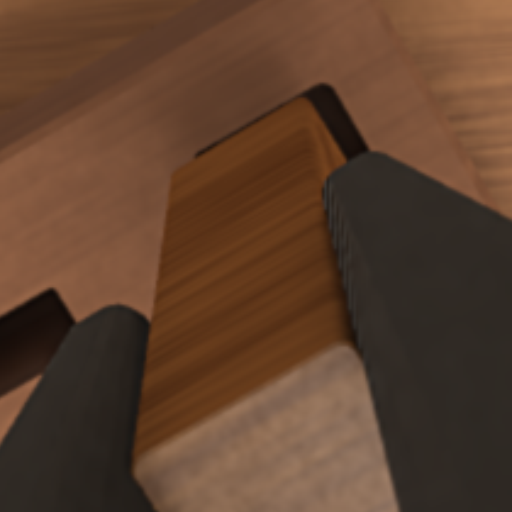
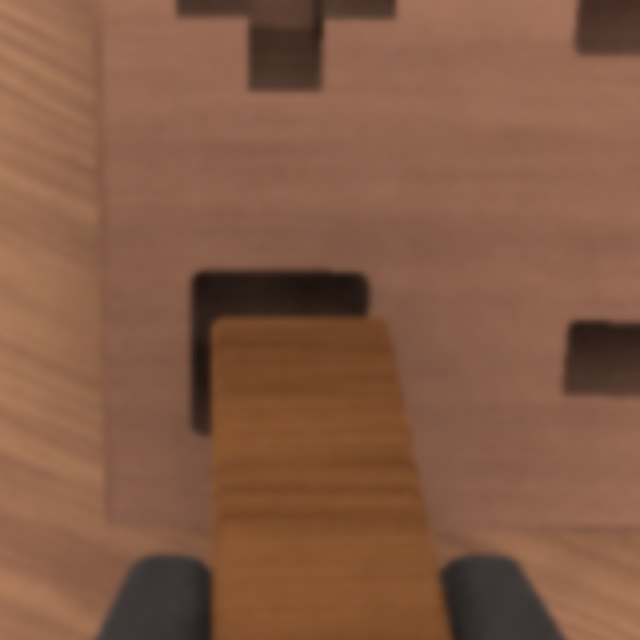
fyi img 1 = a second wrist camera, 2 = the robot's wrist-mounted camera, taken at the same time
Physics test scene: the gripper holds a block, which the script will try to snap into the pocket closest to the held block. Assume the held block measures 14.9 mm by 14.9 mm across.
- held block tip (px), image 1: (277, 201)
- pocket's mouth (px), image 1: (297, 186)
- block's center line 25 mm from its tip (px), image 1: (284, 281)
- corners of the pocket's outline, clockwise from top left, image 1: (186, 158), (327, 77), (407, 214), (268, 293)
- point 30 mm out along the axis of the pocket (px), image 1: (313, 276)
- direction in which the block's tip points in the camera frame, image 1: [-0.03, -0.18, 0.98]
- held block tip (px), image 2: (300, 399)
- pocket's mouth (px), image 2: (278, 355)
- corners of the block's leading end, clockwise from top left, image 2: (212, 317), (389, 316), (384, 478), (213, 479)
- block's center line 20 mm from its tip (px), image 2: (309, 500)
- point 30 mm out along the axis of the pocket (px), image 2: (284, 504)
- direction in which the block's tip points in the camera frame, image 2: [-0.02, -0.52, 0.85]
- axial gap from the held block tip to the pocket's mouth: 0.7 cm
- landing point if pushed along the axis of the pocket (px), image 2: (298, 370)
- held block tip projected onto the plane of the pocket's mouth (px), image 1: (275, 183)
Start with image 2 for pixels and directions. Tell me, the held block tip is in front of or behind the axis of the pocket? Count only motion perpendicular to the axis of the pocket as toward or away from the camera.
behind
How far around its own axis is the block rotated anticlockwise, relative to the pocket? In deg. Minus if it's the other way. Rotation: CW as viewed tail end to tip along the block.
1
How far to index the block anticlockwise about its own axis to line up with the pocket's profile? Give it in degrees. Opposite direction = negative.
-1
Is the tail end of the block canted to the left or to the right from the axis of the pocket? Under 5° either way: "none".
none
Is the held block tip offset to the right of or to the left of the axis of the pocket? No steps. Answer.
right
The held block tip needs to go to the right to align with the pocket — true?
no
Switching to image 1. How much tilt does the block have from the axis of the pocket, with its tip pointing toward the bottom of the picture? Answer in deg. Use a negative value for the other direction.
0
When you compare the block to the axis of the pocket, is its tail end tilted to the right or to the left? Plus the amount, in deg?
1° left
